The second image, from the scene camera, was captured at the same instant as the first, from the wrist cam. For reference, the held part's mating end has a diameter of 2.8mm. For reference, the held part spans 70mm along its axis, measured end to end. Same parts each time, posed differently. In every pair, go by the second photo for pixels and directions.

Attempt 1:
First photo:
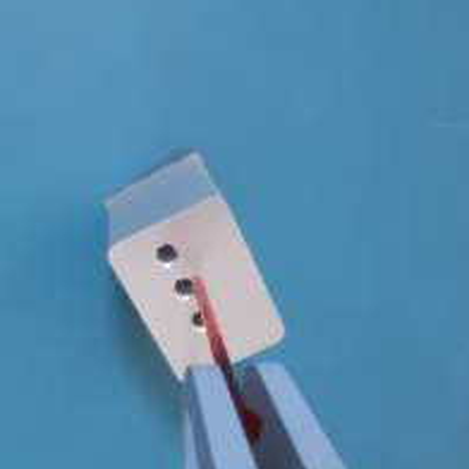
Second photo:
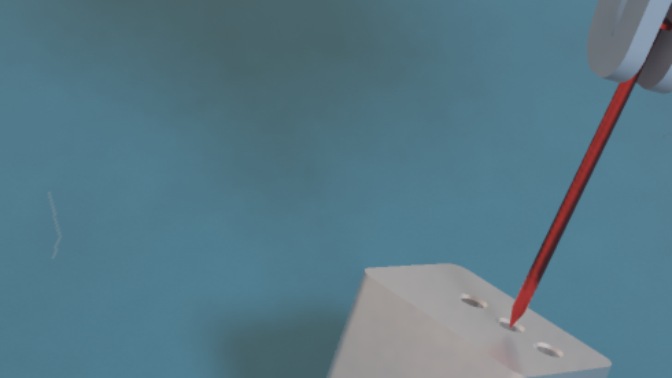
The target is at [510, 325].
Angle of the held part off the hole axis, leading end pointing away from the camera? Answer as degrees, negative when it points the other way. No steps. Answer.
+4
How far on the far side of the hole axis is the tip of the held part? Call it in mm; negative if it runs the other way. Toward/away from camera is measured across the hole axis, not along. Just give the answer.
-5.0
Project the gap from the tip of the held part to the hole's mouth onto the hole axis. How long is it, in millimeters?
1.4 mm

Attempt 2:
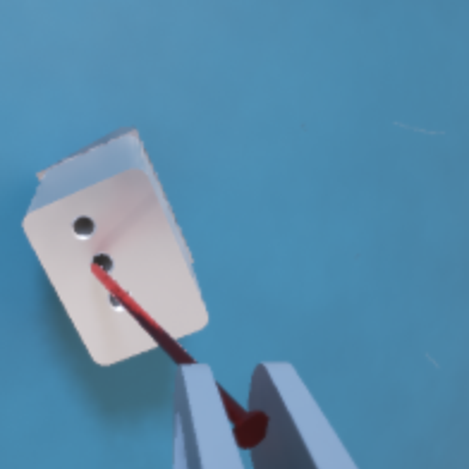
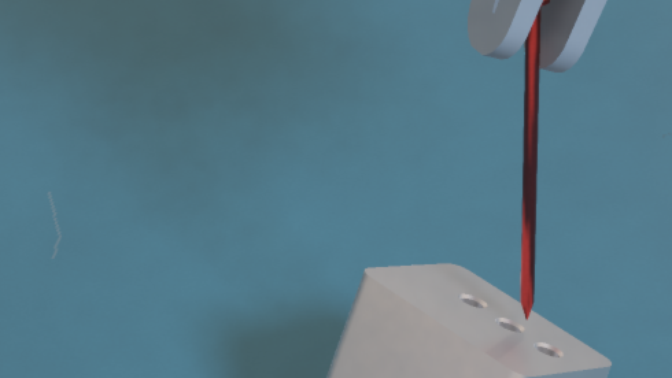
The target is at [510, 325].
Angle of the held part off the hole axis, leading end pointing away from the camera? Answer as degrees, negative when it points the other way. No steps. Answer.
+13
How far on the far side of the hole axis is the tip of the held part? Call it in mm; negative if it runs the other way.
+0.6
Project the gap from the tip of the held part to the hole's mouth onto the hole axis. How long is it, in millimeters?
2.2 mm

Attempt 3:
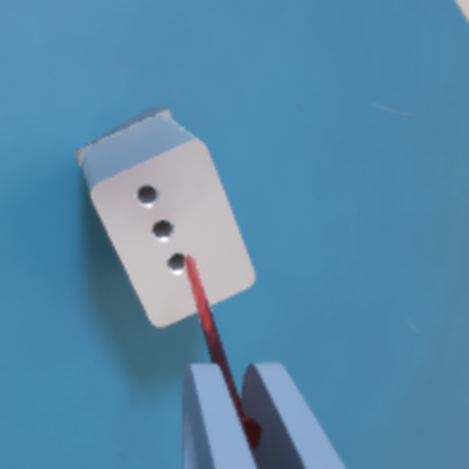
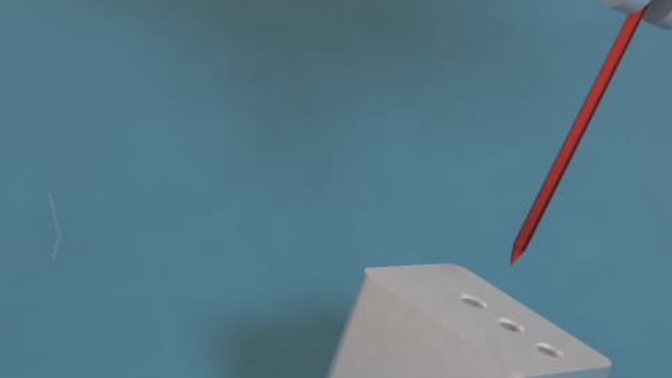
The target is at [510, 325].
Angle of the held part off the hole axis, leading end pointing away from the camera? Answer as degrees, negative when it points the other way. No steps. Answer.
-3
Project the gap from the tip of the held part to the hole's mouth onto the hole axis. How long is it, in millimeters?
12.0 mm

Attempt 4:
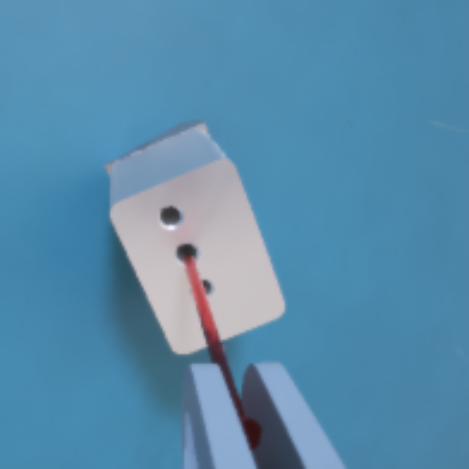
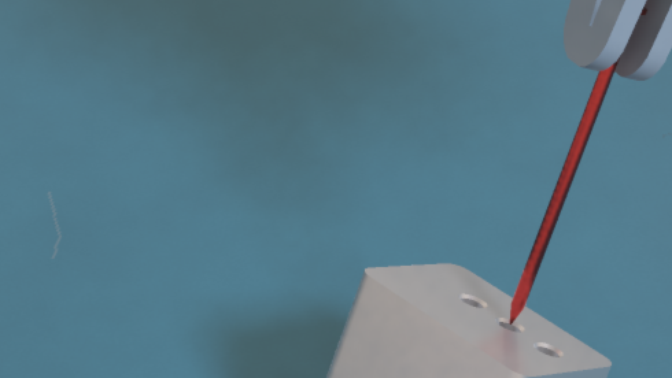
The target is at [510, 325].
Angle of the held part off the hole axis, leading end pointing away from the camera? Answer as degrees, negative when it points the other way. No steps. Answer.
0
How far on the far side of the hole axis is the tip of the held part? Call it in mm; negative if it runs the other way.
0.0
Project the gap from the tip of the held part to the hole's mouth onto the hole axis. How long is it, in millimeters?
0.2 mm
